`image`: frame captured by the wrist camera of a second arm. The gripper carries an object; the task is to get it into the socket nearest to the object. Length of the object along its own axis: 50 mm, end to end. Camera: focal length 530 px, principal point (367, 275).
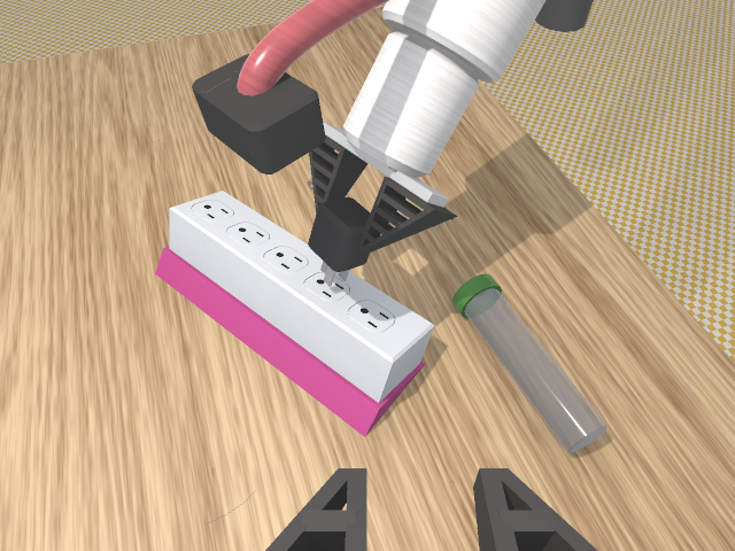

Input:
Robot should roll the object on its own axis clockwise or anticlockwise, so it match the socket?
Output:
anticlockwise

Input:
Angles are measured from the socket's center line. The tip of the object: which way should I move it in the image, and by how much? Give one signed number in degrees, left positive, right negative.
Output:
-4°

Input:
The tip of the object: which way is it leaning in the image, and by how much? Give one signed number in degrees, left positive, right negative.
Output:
4°

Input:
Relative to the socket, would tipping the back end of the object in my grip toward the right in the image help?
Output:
No
